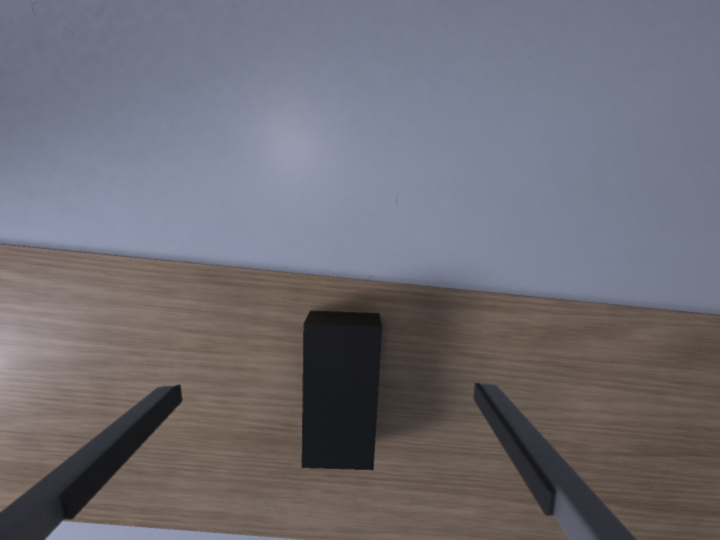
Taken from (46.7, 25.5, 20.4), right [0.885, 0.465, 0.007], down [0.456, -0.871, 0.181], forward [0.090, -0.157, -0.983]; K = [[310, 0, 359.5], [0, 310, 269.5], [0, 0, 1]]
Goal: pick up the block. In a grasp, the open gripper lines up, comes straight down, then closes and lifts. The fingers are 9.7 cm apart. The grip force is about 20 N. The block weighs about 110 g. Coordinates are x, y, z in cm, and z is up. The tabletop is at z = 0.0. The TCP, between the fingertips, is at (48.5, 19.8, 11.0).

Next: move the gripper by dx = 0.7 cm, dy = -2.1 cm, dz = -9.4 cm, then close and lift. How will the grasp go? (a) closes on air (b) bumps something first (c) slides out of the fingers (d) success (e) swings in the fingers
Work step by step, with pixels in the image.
Open fingertips: (261, 341) and (412, 340)
Their height above the table: 1.6 cm
Way in: clear.
The fingers overlap it by 1.0 cm from their tips.
Width at the pads: 4.7 cm
Once gripped, the pads press on it head-on.
Weight: about 110 g
Center of mass: (341, 389), 3.6 cm horizontally from the middle of where it's gripped
The pads can hold that.
Answer: d

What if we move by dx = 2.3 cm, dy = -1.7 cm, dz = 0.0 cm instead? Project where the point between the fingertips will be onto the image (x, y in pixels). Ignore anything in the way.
(365, 459)

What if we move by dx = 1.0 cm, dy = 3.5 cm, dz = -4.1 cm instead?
(391, 286)
